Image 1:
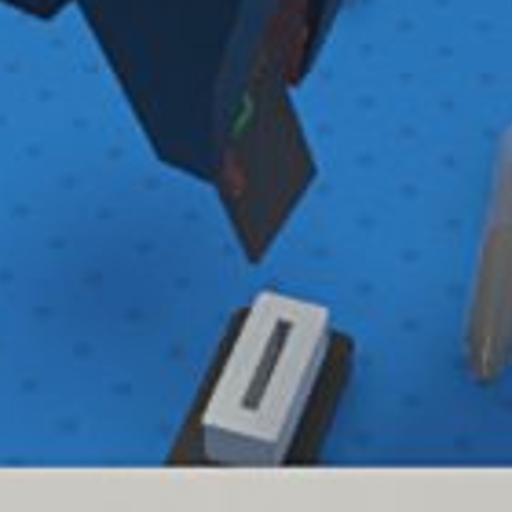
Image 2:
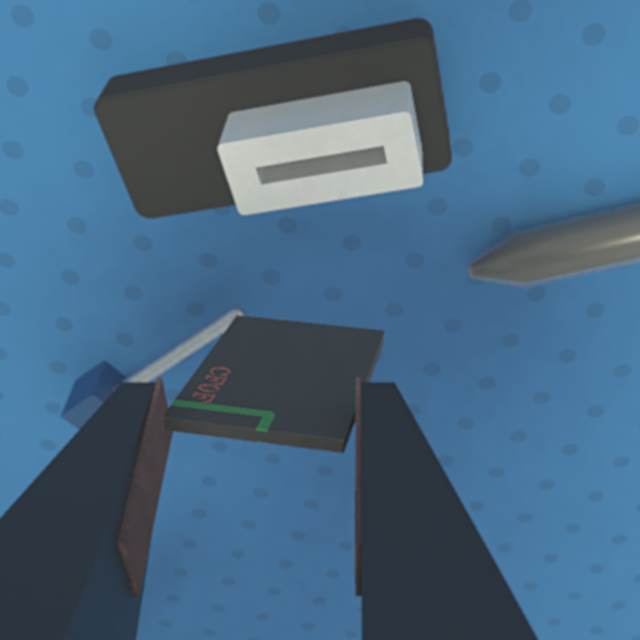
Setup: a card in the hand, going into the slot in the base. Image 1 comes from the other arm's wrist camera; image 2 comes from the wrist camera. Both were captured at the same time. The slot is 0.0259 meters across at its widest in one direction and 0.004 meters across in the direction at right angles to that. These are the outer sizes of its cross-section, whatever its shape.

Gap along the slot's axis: 46.9 mm
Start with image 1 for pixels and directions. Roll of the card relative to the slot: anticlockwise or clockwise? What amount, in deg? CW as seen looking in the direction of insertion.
Clockwise, 12°
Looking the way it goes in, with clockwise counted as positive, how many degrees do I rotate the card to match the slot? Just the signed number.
-12
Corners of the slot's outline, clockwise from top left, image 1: (277, 318), (294, 322), (256, 411), (238, 406)
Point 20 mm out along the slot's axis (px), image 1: (267, 305)
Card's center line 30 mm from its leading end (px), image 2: (255, 427)
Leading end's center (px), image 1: (284, 217)
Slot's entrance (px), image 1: (267, 363)
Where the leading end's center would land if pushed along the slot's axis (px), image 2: (327, 179)
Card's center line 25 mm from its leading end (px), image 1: (247, 125)
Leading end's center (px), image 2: (309, 328)
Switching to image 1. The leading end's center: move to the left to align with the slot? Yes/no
Yes
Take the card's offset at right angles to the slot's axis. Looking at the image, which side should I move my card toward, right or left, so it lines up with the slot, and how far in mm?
Left, 3.4 mm
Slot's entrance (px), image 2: (321, 165)
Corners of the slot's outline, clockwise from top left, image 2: (255, 167), (383, 145), (387, 163), (260, 184)
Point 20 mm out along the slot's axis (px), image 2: (313, 219)
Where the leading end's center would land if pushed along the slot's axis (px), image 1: (282, 365)
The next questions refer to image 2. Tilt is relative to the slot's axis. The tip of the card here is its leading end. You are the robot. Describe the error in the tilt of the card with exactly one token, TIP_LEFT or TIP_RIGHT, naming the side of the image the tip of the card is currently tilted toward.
TIP_RIGHT
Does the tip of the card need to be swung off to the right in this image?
No.
